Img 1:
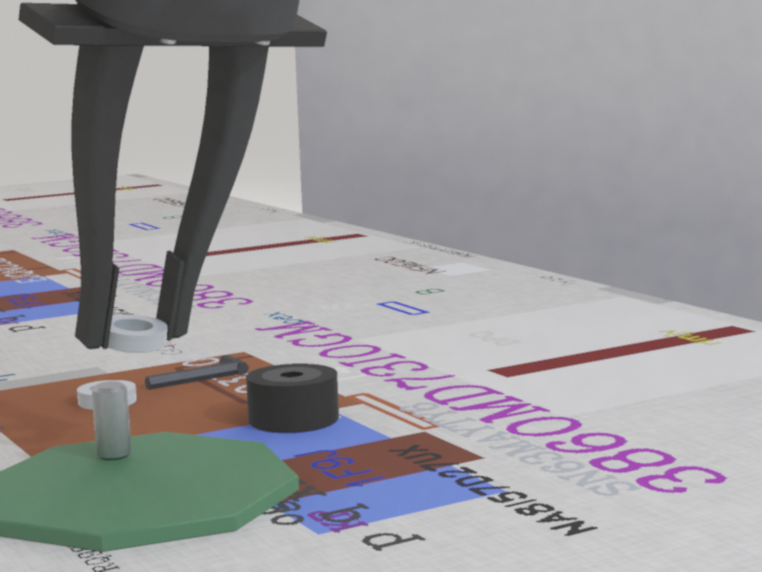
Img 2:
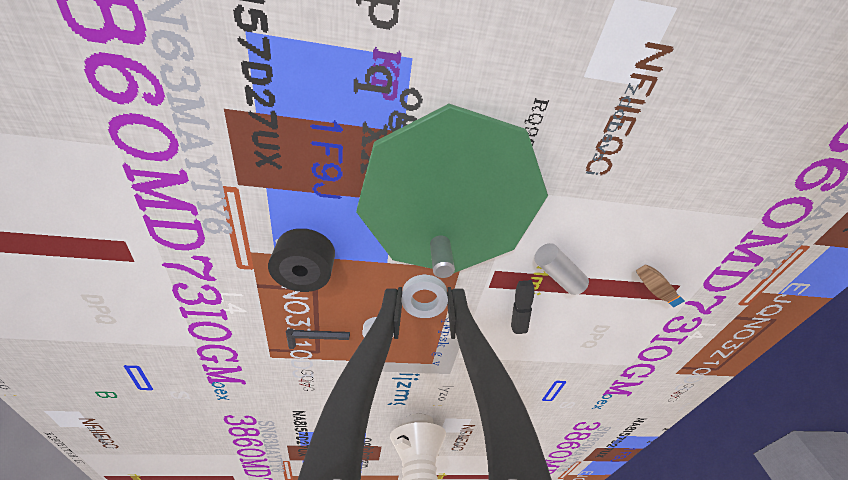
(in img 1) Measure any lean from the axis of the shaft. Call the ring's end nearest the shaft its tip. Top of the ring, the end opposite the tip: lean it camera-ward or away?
Away
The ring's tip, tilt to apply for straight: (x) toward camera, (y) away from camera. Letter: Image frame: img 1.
x
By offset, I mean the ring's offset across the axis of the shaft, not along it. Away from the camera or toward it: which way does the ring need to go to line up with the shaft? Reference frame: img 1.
toward
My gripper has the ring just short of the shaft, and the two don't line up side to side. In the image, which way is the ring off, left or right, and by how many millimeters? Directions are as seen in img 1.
Right, 9 mm
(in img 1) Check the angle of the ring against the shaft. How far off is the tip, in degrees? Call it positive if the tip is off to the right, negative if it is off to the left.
-7°
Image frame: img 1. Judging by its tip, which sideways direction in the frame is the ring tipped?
Left
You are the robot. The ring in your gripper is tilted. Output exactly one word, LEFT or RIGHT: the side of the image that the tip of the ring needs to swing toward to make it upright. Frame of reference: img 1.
RIGHT
